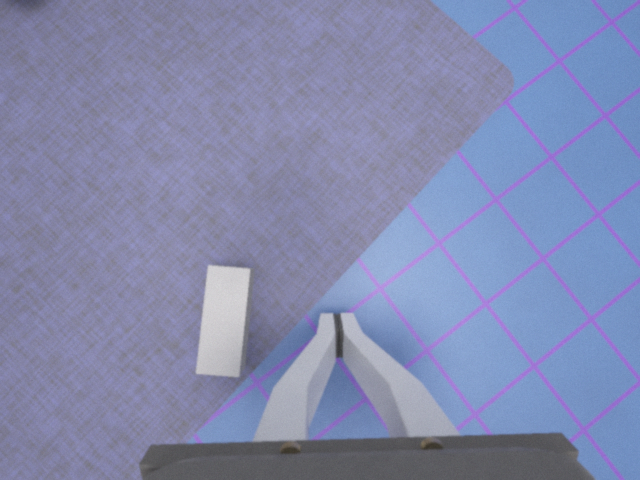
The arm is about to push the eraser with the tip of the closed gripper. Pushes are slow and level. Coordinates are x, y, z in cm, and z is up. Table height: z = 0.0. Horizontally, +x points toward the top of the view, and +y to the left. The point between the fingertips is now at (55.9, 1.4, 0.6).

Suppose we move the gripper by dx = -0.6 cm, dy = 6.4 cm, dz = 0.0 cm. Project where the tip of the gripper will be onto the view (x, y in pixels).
(212, 339)

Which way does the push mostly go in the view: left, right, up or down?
left

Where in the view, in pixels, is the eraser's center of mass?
(227, 318)

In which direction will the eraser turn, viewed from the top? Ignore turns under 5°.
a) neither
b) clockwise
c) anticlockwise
b
